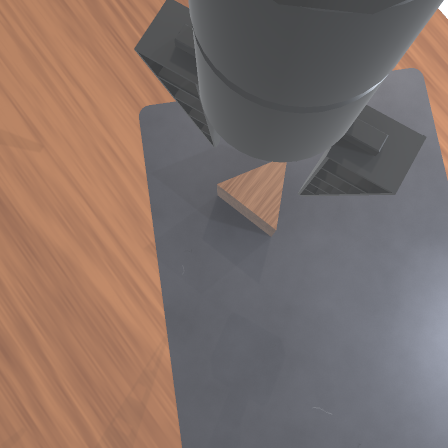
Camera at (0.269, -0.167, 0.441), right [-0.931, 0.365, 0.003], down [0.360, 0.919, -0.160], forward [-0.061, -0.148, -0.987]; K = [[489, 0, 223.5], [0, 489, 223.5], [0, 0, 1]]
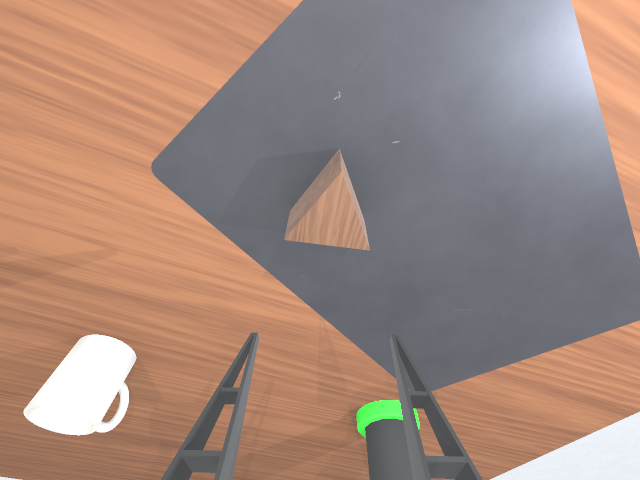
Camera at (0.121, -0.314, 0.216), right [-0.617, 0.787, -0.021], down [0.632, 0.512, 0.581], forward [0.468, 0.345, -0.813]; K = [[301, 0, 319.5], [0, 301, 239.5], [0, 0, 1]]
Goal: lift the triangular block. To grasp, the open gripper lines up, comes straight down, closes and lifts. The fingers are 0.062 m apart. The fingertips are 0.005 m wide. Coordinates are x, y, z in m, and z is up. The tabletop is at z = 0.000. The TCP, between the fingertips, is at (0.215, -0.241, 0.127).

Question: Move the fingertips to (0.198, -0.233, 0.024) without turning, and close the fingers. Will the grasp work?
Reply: No.
